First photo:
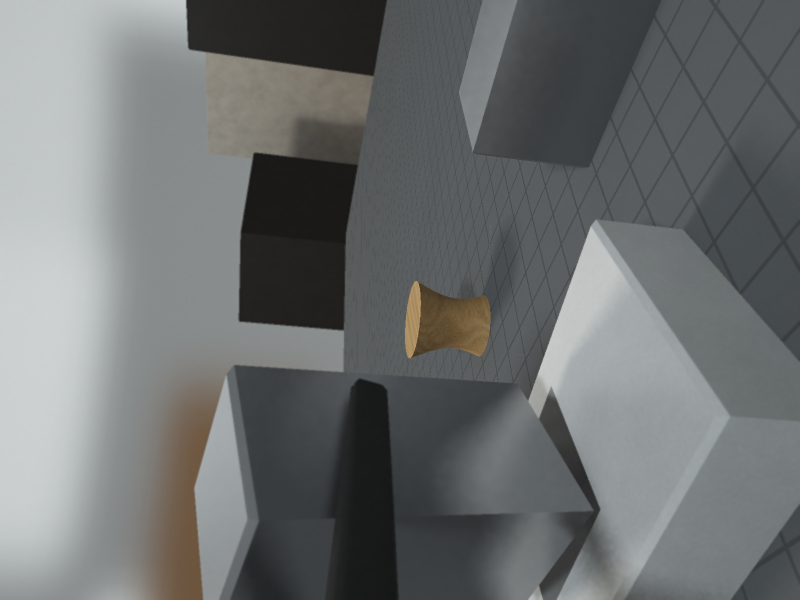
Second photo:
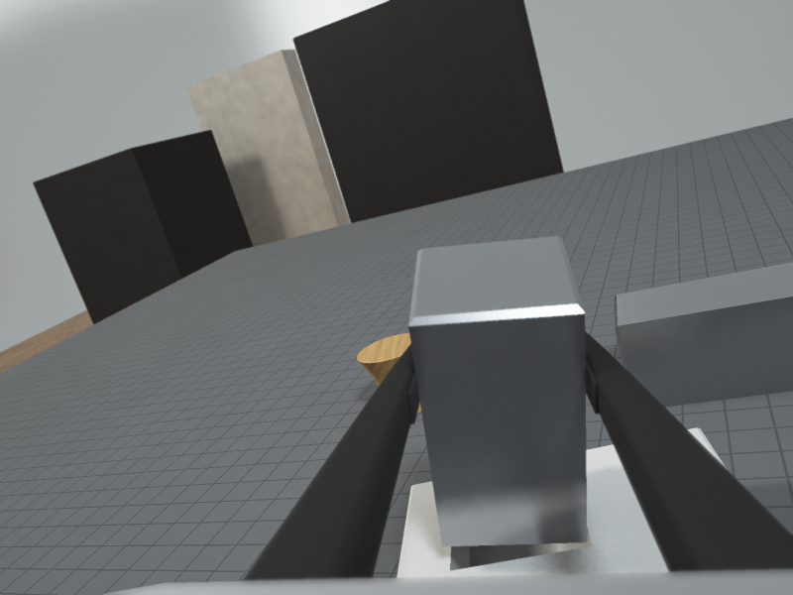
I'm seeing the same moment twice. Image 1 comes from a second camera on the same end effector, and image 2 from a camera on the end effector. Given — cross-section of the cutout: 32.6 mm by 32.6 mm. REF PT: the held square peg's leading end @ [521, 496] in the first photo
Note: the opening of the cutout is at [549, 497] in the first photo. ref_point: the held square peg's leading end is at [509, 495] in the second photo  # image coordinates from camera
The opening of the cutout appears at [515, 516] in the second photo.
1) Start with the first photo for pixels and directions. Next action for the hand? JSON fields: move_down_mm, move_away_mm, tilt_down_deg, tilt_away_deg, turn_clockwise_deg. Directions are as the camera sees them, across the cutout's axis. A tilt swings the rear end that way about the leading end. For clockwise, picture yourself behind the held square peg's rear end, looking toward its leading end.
{"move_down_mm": 0.1, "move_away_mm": -0.1, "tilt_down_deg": -3, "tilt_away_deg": 16, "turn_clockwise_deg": -1}

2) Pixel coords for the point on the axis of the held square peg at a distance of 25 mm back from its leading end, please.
[413, 497]

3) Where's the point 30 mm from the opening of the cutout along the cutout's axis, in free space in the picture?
[406, 490]

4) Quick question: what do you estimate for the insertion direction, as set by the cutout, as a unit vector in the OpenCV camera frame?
[0.98, 0.09, 0.15]

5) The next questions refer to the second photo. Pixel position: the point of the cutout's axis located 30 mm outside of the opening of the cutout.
[484, 409]

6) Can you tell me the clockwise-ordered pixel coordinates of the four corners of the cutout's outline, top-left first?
[453, 491], [572, 468], [592, 546], [449, 571]

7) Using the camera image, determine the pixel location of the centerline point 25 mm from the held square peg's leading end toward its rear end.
[502, 415]

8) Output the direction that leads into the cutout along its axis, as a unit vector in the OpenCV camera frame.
[0.29, 0.93, 0.25]

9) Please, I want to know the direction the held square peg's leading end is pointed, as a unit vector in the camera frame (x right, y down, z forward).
[0.14, 0.87, 0.48]

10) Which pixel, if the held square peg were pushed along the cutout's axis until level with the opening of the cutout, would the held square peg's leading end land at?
[515, 515]

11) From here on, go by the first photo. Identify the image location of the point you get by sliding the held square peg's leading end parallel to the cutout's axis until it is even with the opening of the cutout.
[549, 497]

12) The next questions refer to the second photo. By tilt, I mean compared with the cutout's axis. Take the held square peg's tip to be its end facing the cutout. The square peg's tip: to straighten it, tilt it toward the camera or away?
Toward, by 14°.

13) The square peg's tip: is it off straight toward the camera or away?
Away, by 14°.
